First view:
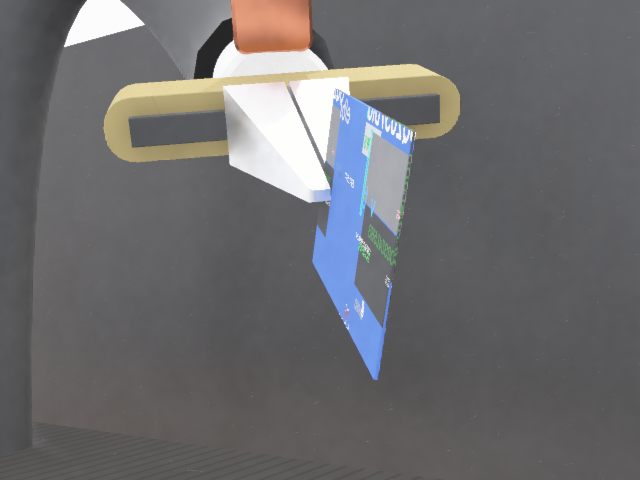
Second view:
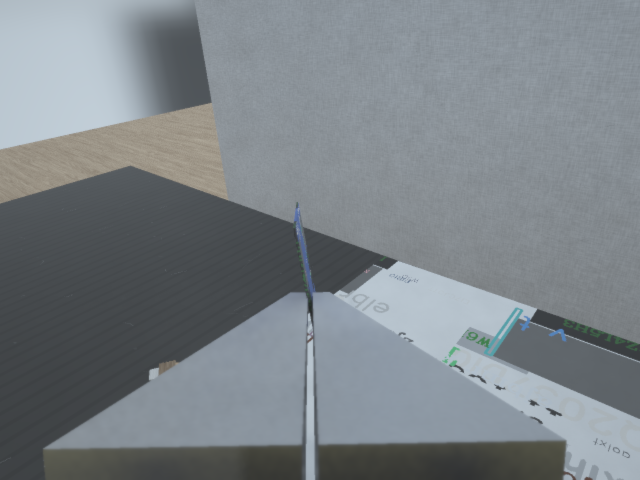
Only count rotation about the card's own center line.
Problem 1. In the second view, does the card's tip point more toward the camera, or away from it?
away
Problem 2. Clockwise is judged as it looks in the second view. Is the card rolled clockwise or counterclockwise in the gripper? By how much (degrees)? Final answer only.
11° counterclockwise
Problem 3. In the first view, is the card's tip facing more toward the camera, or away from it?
toward
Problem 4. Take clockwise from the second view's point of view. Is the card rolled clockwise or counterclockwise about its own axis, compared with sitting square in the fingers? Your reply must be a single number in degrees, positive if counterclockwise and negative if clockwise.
11
